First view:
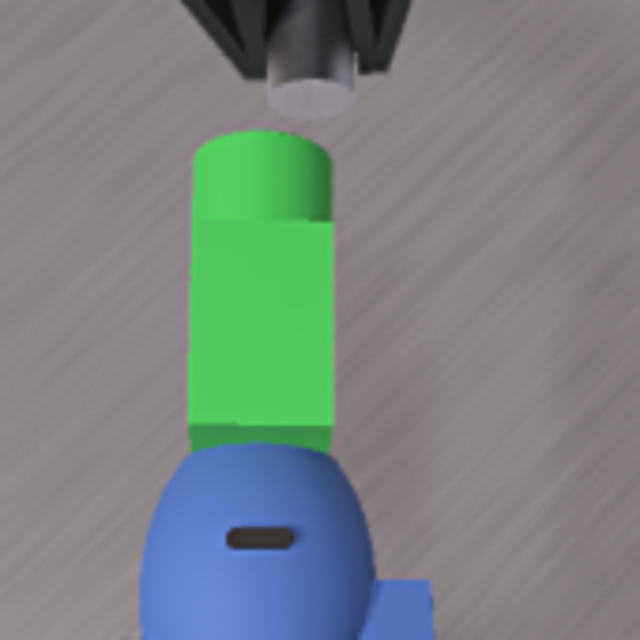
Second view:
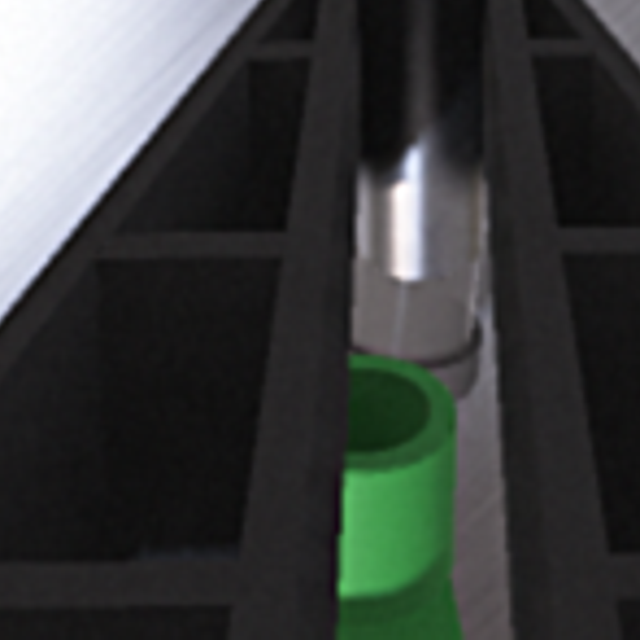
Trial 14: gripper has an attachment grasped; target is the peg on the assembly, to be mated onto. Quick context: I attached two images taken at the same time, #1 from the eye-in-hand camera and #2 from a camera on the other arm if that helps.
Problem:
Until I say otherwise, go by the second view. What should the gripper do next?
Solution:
Swing the attachment's rear end 2° farther from the camera, pivoting on its leading end. Move the attachment 4.8 mm right and 6.7 mm farther from the camera. Then guide it straight on.
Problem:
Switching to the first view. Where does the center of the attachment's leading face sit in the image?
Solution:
[263, 161]
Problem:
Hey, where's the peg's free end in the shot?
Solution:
[311, 100]
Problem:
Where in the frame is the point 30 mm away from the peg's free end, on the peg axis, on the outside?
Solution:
[315, 351]
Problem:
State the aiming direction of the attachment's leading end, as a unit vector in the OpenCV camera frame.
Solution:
[-0.01, -0.94, 0.33]
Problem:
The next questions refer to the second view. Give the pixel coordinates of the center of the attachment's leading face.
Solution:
[363, 409]
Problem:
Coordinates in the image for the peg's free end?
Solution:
[421, 242]
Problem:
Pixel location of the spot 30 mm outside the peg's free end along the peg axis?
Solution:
[421, 556]
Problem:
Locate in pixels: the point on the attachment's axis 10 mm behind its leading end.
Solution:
[362, 520]
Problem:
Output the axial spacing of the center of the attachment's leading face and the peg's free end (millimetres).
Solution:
10.4
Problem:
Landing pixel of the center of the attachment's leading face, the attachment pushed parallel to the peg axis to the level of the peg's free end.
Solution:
[362, 292]
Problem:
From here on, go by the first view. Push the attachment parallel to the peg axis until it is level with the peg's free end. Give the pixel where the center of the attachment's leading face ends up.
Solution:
[262, 74]
